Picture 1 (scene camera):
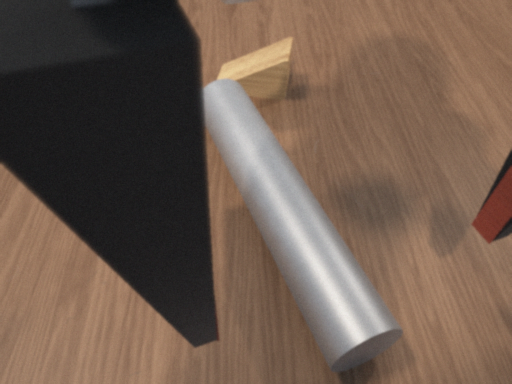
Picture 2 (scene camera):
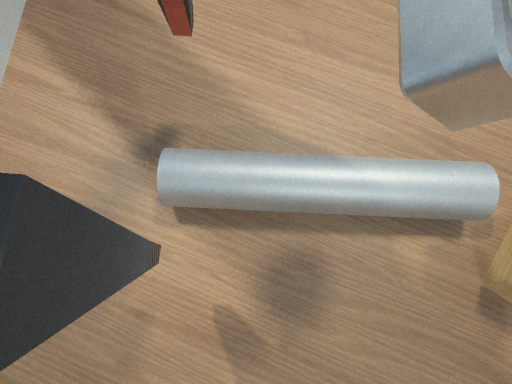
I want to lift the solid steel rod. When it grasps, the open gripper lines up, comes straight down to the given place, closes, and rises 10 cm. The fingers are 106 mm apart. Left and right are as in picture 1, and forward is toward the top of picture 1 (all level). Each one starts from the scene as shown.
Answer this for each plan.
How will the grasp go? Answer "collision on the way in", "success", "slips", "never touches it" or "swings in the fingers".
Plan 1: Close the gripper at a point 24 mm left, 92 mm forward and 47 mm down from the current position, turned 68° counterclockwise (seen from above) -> collision on the way in
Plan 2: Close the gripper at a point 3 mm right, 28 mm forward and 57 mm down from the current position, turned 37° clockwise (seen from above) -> swings in the fingers
